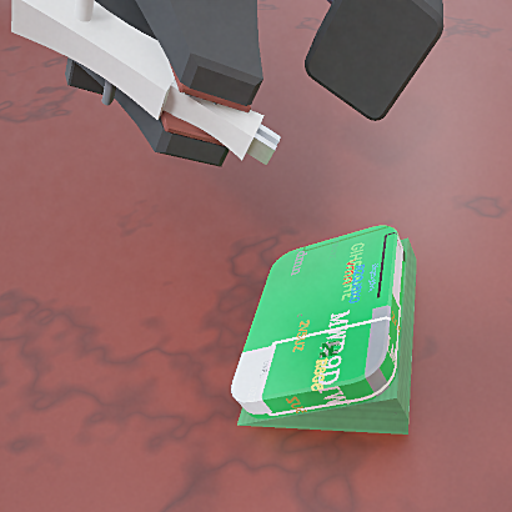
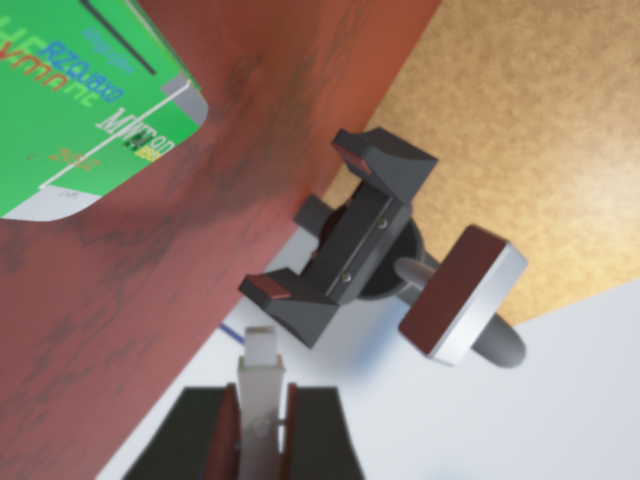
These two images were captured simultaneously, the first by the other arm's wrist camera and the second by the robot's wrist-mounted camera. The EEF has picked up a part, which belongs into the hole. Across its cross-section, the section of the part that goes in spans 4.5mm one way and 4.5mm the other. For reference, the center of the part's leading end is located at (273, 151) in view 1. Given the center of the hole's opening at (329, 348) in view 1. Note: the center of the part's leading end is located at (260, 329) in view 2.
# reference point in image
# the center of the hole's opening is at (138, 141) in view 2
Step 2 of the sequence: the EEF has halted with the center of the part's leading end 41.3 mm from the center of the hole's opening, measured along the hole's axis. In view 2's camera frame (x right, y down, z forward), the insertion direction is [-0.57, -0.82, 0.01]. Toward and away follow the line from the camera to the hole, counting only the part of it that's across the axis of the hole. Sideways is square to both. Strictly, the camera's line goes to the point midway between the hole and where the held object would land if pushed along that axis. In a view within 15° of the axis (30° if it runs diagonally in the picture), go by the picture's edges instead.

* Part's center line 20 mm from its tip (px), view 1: (181, 92)
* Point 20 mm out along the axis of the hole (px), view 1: (291, 286)
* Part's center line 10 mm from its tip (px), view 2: (260, 398)
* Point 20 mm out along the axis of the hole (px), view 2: (197, 227)
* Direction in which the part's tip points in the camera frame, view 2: [0.00, -1.00, 0.00]
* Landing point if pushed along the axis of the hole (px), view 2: (100, 96)
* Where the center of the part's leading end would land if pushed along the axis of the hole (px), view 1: (350, 296)
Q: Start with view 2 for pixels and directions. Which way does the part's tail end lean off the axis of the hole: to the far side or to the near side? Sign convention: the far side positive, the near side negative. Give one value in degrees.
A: 10.1
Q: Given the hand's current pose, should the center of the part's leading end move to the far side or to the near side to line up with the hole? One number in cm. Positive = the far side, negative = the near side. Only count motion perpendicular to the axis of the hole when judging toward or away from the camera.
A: 1.82
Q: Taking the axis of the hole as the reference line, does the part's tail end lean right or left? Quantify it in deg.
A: 33.3° left
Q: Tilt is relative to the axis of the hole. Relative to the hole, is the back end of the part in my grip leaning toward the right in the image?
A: No
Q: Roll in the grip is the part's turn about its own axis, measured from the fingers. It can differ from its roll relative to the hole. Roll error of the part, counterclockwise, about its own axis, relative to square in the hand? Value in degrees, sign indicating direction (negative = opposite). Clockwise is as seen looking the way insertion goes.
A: -9.4
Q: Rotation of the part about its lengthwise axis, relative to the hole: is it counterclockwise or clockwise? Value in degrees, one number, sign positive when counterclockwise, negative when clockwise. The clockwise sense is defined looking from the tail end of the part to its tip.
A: -9.4
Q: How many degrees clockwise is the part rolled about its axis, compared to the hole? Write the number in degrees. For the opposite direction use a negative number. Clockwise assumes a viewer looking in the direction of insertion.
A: 9.4
